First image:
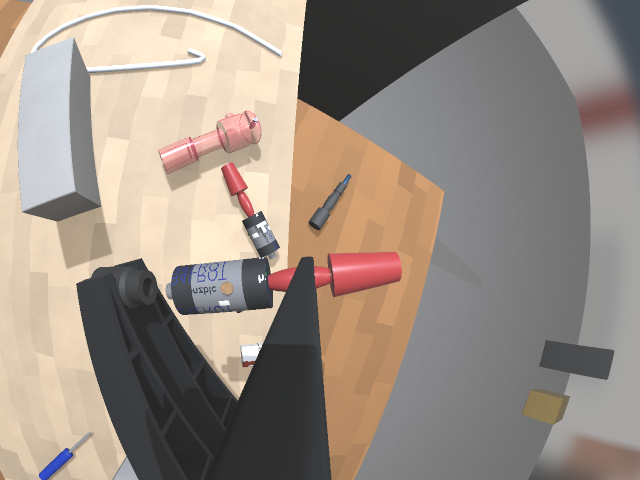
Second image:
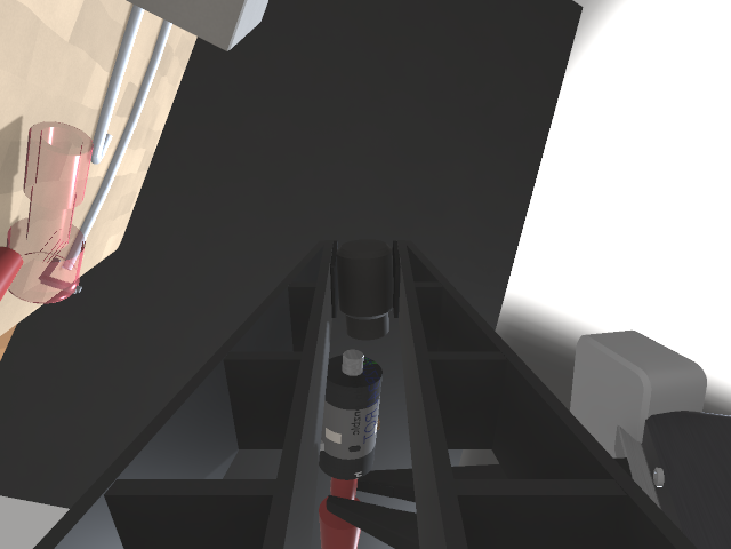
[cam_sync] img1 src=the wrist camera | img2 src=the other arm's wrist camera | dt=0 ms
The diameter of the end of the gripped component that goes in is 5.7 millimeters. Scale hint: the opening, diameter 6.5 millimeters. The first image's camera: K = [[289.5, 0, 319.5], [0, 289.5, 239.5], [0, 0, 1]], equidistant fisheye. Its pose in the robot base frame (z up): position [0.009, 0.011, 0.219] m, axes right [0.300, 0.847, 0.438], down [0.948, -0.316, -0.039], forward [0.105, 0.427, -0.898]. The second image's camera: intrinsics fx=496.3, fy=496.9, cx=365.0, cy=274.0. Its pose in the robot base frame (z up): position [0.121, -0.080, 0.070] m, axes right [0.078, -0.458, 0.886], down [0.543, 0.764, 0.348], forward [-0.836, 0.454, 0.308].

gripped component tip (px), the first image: (169, 291)
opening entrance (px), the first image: (148, 287)
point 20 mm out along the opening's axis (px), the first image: (199, 287)
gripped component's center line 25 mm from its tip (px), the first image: (237, 285)
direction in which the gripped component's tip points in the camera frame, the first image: [-0.99, 0.11, -0.08]
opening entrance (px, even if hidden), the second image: (367, 330)
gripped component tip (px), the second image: (353, 354)
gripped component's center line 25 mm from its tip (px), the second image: (347, 430)
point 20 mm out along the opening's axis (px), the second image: (370, 394)
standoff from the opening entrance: 5.6 mm
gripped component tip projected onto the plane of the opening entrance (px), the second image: (352, 335)
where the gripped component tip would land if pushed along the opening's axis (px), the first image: (156, 291)

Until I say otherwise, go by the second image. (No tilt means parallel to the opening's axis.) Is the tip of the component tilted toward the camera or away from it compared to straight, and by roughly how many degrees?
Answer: Toward the camera, 2°

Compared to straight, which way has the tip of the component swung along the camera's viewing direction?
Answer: Toward the camera

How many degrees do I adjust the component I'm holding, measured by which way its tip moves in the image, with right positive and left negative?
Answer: -7°

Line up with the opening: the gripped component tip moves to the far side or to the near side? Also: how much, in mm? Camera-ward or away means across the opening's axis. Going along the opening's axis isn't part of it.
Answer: 2.6 mm to the far side

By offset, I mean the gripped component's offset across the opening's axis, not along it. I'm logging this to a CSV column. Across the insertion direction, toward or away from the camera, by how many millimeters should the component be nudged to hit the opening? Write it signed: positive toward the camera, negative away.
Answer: -2.6

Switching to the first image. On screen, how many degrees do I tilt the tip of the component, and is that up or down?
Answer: 4°, up

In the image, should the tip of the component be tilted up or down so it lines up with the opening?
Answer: up

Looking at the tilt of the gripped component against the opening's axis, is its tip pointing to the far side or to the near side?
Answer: near side

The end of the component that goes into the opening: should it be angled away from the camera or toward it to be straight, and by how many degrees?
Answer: Away from the camera, 6°
